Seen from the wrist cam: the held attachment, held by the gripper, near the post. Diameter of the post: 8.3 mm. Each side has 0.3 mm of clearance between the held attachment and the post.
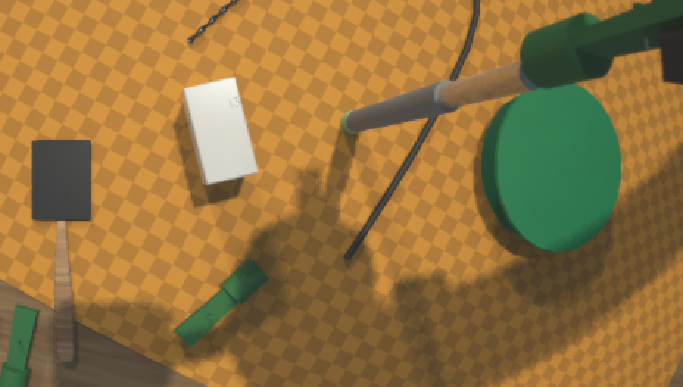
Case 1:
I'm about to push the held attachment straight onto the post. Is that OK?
Not yet. Move the held attachment 2.8 mm down in the image. Then push it straight on.
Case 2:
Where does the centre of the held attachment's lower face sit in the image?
(542, 59)
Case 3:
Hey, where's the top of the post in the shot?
(531, 74)
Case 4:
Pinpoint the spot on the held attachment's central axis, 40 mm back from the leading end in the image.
(658, 25)
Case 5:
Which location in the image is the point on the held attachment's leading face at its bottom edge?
(550, 88)
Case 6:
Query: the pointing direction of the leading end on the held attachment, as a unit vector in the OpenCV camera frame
[-0.05, -0.03, 1.00]
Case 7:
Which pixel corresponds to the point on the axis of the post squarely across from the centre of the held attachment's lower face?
(546, 70)
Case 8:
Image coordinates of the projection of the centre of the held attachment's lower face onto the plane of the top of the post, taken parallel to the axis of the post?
(527, 63)
